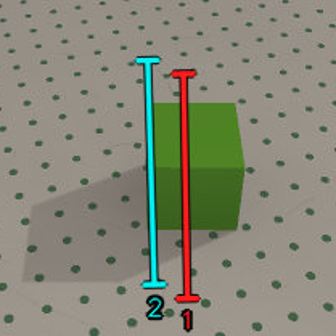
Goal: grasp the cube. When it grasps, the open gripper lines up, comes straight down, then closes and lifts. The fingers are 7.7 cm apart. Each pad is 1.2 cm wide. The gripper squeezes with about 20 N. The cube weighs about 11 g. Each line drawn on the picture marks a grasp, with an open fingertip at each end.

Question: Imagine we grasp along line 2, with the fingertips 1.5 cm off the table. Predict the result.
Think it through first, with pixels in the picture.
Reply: Open fingertips: (154, 284) and (147, 60)
Way in: clear.
The fingers overlap it by 0.8 cm from their tips.
Width at the pads: 2.2 cm
Once gripped, the pads press on it head-on.
Weight: about 11 g
Center of mass: (191, 165), 0.9 cm horizontally from the middle of where it's gripped
The pads can hold that.
Answer: It's held firmly, and lifts cleanly.
